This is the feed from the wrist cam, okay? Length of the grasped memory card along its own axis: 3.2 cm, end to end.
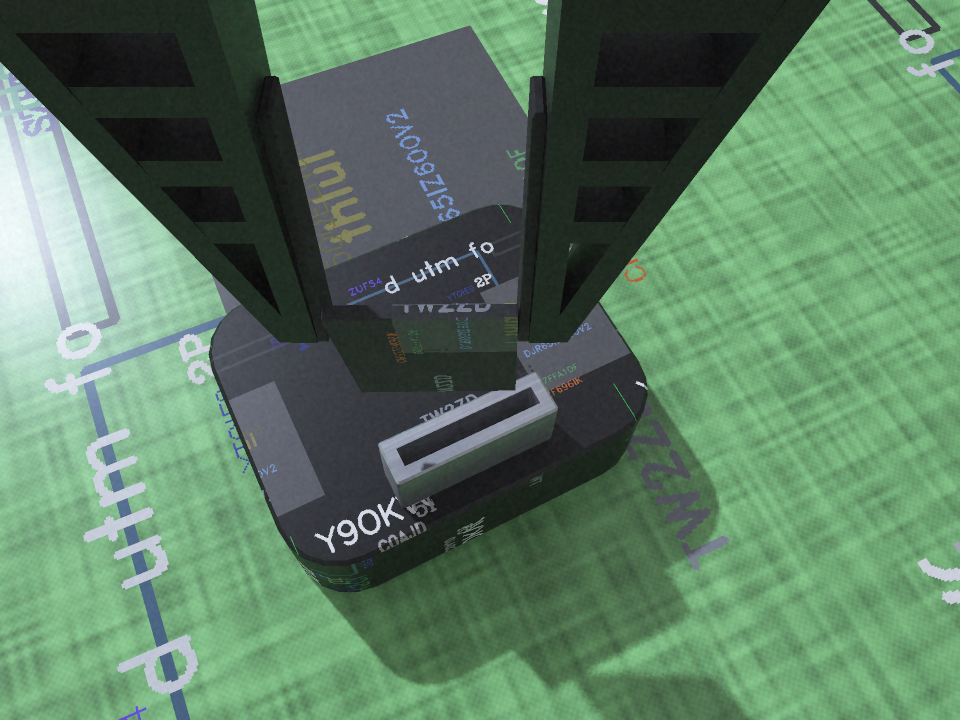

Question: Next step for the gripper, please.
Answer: Tilt the grasped memory card's back end 3 degrees right and 9 degrees to the far side, pivoting on its bottom. Twist it 27 degrees counterclockwise, as seen from its back end. Move the grasped memory card 4.8 mm right and 2.0 mm to the near side. Then push it straight in.
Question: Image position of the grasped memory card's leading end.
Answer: [438, 385]
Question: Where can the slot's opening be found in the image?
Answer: [469, 425]
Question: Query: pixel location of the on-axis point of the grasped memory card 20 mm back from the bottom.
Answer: [427, 343]
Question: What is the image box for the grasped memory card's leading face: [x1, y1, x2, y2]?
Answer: [361, 377, 515, 392]
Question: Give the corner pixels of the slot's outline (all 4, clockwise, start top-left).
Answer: [396, 448], [530, 386], [540, 403], [404, 466]
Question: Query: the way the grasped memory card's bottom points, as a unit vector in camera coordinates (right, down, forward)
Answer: [0.03, 0.31, 0.95]
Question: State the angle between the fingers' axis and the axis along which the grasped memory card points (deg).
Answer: 15 degrees
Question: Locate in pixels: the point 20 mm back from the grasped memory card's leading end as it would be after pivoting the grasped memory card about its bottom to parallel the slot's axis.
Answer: [434, 322]
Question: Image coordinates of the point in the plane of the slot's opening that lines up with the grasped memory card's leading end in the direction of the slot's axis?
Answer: [440, 415]
